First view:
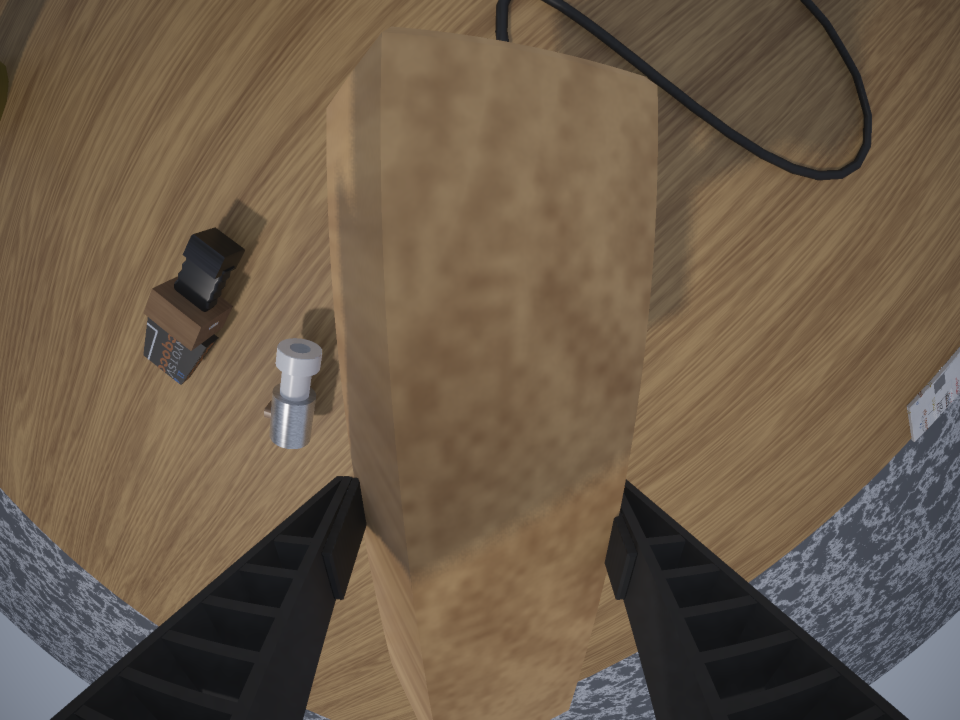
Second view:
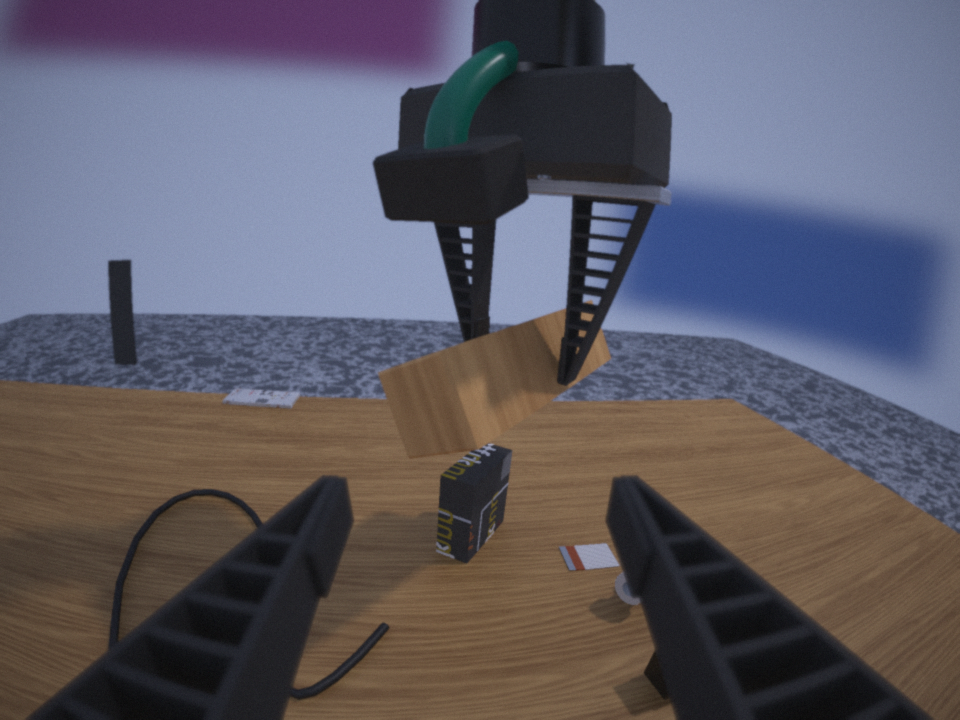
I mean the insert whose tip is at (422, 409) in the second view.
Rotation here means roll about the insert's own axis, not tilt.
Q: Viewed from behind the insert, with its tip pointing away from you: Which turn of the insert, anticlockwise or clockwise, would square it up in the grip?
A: Anticlockwise
